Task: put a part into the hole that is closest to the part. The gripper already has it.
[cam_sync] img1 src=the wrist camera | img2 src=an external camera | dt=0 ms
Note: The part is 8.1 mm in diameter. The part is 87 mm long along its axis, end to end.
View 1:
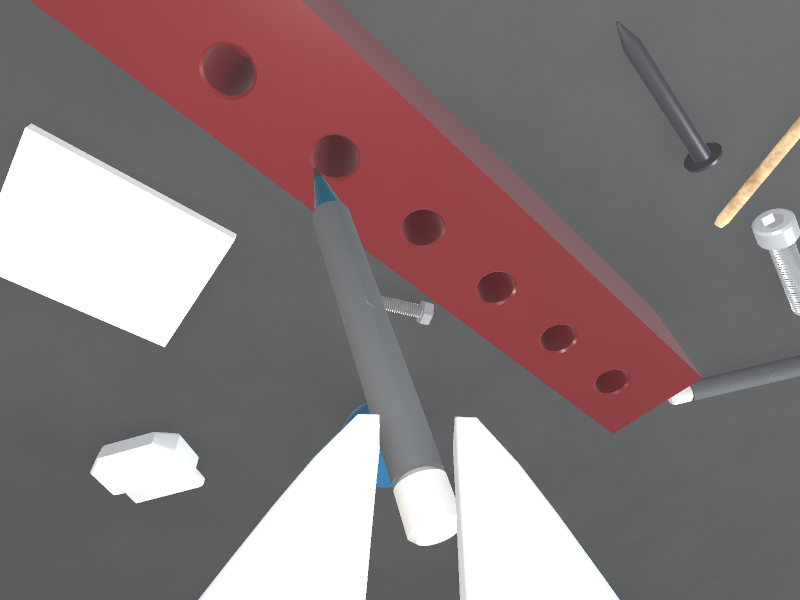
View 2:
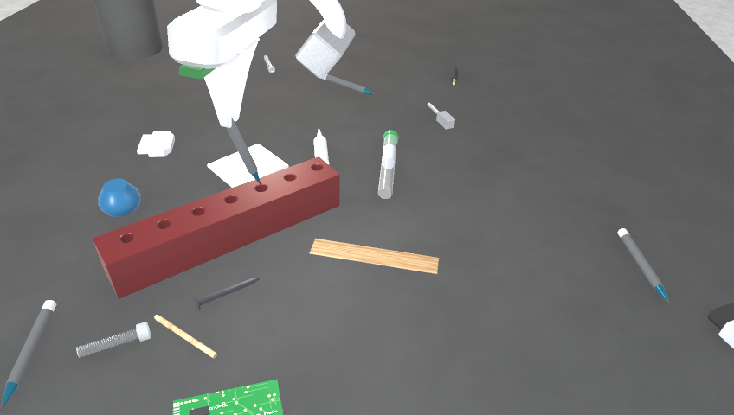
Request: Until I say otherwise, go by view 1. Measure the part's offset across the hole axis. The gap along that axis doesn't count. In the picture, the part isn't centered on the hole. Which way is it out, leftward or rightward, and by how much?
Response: Leftward, 4.2 mm
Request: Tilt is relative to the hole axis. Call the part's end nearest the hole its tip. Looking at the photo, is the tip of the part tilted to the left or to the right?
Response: To the left.
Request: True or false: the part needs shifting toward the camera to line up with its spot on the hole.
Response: True
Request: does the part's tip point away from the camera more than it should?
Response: no
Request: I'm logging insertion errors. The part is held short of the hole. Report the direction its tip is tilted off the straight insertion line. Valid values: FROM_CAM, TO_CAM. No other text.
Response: TO_CAM
